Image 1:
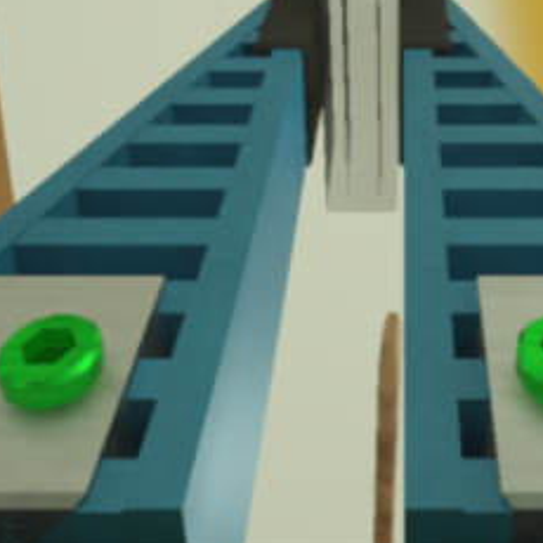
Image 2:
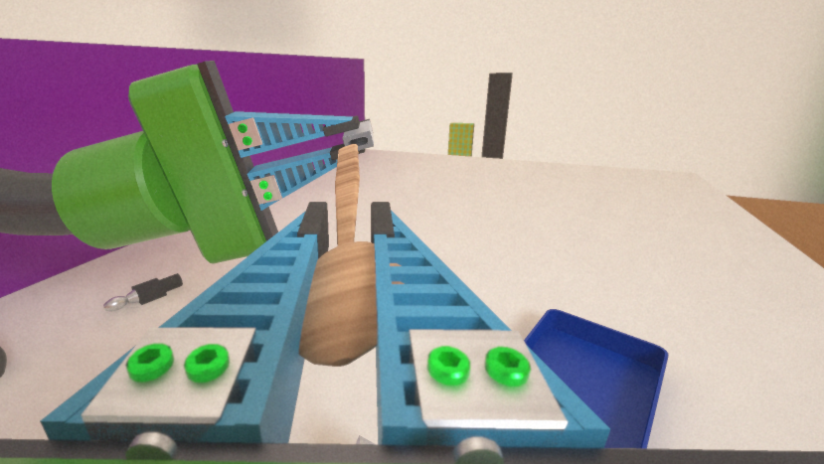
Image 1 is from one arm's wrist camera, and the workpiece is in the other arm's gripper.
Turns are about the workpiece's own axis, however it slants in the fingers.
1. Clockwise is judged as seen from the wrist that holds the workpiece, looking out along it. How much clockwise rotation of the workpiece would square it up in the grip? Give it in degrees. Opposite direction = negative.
18
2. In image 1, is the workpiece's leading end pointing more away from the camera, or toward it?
Toward
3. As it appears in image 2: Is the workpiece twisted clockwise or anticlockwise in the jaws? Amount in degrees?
Anticlockwise, 18°
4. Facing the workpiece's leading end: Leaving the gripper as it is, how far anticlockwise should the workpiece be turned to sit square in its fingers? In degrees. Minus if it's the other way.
18
